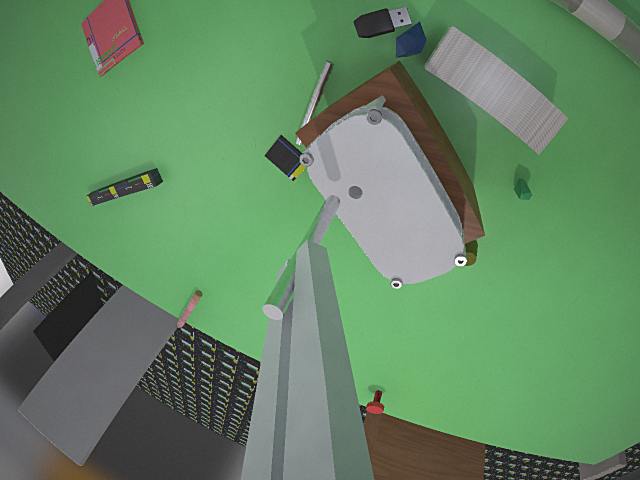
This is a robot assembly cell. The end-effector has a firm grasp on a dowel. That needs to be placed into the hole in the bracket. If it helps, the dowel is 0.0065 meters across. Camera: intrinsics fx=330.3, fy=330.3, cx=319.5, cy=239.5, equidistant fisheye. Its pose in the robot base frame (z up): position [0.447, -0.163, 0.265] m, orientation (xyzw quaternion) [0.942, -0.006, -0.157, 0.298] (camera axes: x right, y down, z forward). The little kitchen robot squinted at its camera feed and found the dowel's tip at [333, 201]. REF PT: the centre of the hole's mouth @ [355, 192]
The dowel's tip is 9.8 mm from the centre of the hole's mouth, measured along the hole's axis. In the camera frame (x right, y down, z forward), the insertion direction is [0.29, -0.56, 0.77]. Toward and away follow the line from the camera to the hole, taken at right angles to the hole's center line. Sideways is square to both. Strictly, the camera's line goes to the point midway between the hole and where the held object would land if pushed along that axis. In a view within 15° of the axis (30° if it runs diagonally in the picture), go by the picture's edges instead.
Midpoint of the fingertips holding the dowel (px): [301, 256]
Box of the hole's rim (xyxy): [348, 185, 362, 198]
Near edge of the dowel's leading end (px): [336, 196]
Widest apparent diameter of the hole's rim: 15 px
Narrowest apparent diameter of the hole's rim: 13 px
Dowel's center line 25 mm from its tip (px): [316, 232]
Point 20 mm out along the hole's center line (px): [345, 214]
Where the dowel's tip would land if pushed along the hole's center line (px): [338, 191]
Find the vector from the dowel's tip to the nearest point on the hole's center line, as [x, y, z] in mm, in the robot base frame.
[7.9, 0.0, 0.0]
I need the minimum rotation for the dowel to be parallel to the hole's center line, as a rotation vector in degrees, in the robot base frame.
[0, 0, 0]
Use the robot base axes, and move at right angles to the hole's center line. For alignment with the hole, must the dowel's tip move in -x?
No
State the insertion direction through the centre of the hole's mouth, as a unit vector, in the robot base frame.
[0.00, 0.00, -1.00]
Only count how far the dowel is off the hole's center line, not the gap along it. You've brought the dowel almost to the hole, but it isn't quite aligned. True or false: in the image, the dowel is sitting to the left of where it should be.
True
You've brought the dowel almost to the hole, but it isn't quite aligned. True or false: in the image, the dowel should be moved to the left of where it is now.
False
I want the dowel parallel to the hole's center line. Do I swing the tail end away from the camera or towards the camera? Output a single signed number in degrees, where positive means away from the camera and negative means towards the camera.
0
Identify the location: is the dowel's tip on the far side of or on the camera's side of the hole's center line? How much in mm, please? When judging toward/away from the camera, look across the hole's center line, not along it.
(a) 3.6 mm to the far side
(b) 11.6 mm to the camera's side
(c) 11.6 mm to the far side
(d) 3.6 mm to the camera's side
a
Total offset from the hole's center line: 7.9 mm
